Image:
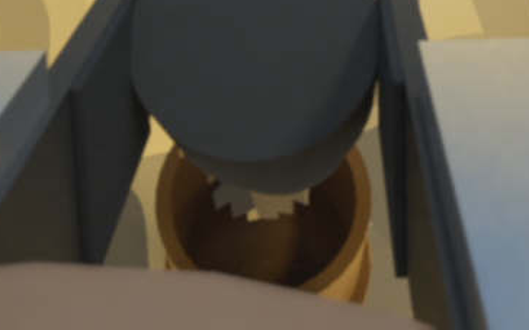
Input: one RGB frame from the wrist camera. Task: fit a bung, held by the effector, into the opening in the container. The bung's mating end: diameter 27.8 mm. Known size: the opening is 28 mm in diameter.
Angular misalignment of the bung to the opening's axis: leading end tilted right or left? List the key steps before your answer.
Leading end at [279, 119]
30 mm back along its center line: [256, 44]
If it were straight, that would be at [277, 36]
The difference has a component of 21.5 px left
At about 8.48 px/mm, that's 21.5 / 8.48 = 2.5 mm
Its rear end leans asin(2.5 / 30) = 5° that way, so its leading end points right
Answer: Right
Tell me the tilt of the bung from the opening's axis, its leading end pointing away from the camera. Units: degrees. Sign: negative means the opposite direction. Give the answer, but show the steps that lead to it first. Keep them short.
If it were straight, the bung would be seen about 19° from end-on
It's seen about 18° from end-on
Its rear end leans 19 - 18 = 1° towards the camera, so its leading end points away from the camera
Answer: +1
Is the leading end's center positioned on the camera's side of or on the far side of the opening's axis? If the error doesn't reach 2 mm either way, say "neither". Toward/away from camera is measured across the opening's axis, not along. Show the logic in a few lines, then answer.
Leading end at [279, 119], opening at [263, 197]
Gap along the axis ≈ 17.9 mm
Pushed straight in, it lands at [280, 158]
Its miss has a component of 38.3 px away from the camera
Scale that way ≈ 6.5 px/mm
Offset = 38.3 / 6.5 = 5.9 mm
Answer: Far side
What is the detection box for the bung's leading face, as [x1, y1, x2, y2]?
[203, 48, 354, 195]
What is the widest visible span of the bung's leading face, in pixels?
153
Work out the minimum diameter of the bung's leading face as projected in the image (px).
145
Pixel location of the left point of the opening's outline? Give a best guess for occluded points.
[170, 203]
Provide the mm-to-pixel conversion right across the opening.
6.7
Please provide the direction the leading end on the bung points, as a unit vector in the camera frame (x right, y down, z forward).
[0.05, 0.46, 0.89]
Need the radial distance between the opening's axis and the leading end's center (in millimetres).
6.5
